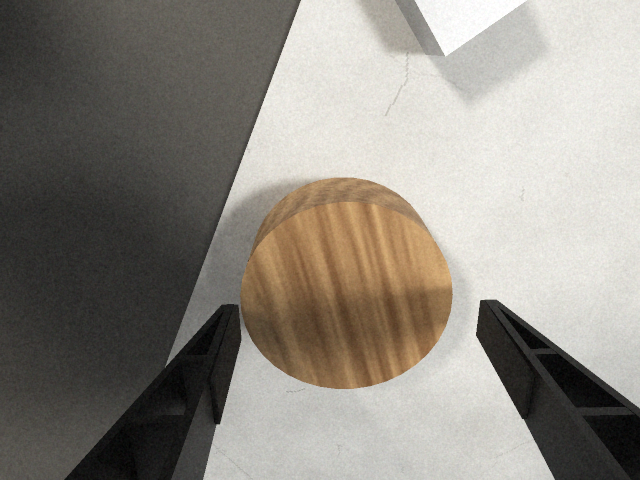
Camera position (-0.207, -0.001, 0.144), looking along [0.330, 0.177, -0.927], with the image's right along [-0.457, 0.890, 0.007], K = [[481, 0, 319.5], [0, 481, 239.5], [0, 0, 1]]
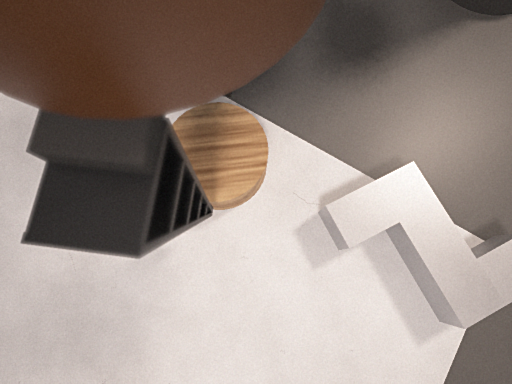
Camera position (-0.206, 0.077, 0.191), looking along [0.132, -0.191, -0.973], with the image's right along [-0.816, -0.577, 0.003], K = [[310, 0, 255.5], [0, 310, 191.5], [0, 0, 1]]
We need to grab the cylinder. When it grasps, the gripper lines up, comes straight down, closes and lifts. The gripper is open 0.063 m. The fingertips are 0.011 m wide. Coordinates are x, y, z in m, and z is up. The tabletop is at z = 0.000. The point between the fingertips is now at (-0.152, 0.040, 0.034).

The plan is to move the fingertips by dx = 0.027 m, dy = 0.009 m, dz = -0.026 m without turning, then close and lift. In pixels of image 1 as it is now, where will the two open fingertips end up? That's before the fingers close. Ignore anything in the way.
(242, 353) and (429, 349)

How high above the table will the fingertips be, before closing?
0.008 m

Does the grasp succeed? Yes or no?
No
